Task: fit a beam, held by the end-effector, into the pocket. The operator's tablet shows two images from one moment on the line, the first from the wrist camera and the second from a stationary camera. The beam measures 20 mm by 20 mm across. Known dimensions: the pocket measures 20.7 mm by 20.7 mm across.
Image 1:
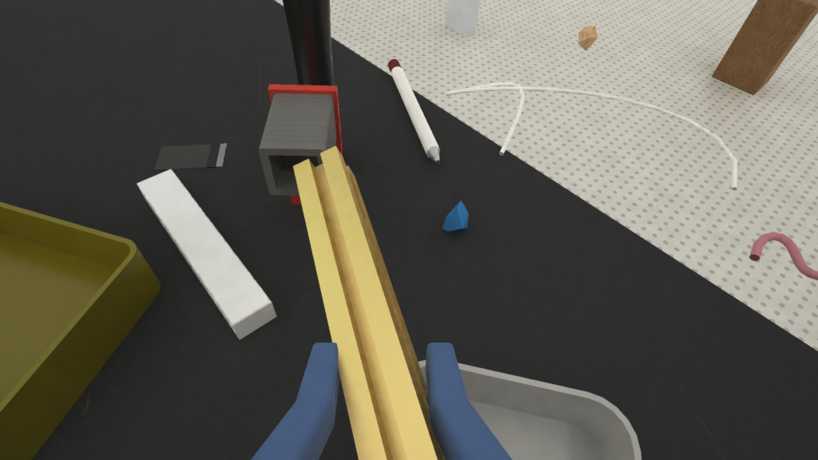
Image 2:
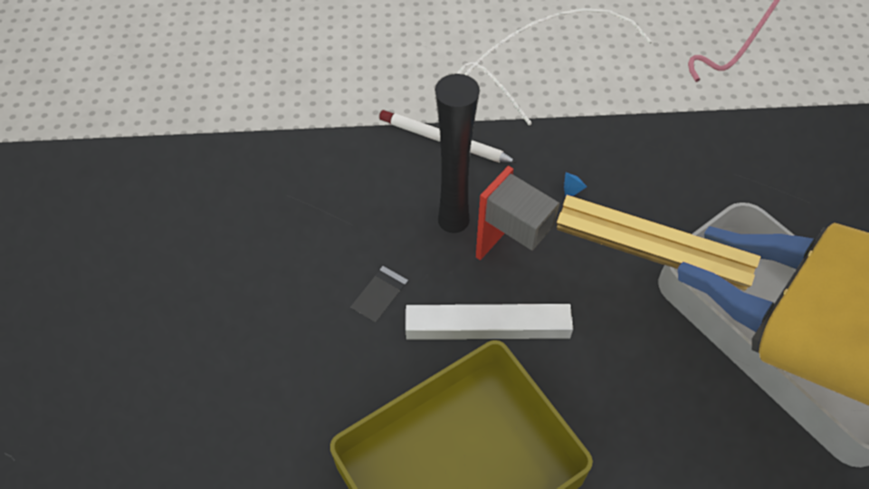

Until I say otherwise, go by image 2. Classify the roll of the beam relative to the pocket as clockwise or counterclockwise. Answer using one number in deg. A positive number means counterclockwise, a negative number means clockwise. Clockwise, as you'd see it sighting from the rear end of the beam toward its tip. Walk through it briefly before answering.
Across its tip, its midline runs from (557, 226) to (566, 199)
Matched to the pocket, that would run from (557, 223) to (566, 201)
So it's rolled about 21° counterclockwise
So: 21

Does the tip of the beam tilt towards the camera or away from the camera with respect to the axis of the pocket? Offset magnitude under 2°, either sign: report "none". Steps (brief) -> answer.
If it were straight, the beam would be seen about 77° from end-on
It's seen about 85° from end-on
Its rear end leans 85 - 77 = 8° away from the camera, so its tip points towards the camera
So: Towards

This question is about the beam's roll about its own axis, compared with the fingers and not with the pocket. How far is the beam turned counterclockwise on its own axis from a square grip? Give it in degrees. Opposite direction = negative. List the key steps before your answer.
Across its tip, its midline runs from (557, 226) to (566, 199)
Square in the fingers, that would run from (557, 223) to (566, 201)
So it's rolled about 21° counterclockwise
So: 21

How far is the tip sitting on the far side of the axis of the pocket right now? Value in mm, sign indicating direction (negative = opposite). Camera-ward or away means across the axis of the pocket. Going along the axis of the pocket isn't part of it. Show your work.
Image 2: tip at (562, 212), pocket at (545, 226)
Image 1: tip at (325, 171), pocket at (296, 173)
Let g be the gap along the axis, d the offset away from image 2's camera, and s the offset downward in image 2
s ≈ -14.1 mm
In image 2 it looks 4.2 mm out along the axis: 0.97 g + 0.24 d = 4.2
In image 1 it looks 11.8 mm across the axis (right is positive): 0.75 d - 0.67 s = 11.8
Solving: g = 3.6 mm, d = 3.1 mm
So: 3.1

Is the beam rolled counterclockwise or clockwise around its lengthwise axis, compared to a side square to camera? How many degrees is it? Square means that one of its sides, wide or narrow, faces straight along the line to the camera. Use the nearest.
Clockwise, 15°

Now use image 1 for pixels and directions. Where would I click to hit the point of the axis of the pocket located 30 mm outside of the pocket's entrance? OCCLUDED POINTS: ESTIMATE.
(286, 224)

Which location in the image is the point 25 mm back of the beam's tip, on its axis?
(336, 212)

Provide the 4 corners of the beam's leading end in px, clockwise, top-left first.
(293, 166), (335, 145), (354, 175), (314, 194)

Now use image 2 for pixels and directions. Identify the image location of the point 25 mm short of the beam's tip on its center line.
(597, 224)

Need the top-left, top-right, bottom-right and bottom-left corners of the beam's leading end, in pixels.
(566, 195), (566, 203), (557, 229), (557, 222)

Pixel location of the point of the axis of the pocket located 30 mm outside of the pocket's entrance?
(582, 250)

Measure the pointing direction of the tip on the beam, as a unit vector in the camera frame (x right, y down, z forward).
[-0.92, -0.32, 0.22]

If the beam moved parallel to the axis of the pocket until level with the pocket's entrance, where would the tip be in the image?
(557, 210)

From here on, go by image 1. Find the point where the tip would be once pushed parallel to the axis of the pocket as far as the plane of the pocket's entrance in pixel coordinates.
(325, 165)
